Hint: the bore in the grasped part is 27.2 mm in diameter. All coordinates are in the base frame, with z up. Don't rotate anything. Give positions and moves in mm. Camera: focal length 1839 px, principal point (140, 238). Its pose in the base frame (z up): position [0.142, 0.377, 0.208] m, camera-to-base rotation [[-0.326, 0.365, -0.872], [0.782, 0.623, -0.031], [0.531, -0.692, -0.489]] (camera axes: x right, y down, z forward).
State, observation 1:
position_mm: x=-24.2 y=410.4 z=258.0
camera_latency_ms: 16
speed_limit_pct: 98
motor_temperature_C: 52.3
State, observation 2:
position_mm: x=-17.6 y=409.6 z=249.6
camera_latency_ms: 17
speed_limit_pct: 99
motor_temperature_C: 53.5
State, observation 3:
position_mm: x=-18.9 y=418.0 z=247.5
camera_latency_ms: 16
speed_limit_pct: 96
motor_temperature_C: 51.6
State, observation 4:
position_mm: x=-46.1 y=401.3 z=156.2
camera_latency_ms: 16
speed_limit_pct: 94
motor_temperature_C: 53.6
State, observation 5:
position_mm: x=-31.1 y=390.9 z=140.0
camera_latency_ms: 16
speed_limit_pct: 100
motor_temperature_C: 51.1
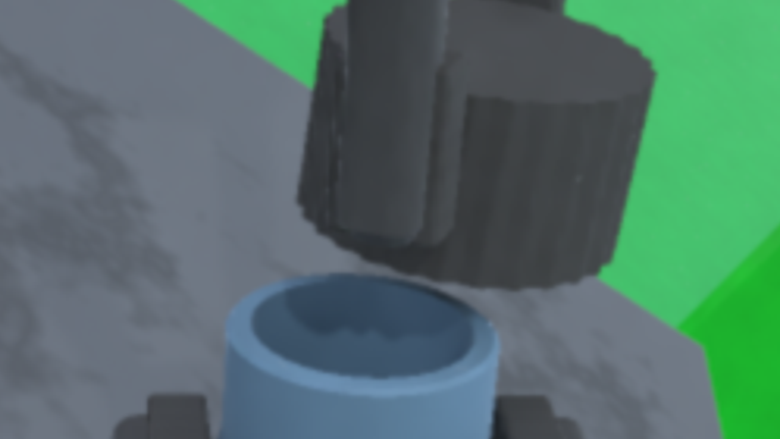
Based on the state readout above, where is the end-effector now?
x=-31.1 y=390.9 z=140.0

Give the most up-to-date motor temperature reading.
51.1 C
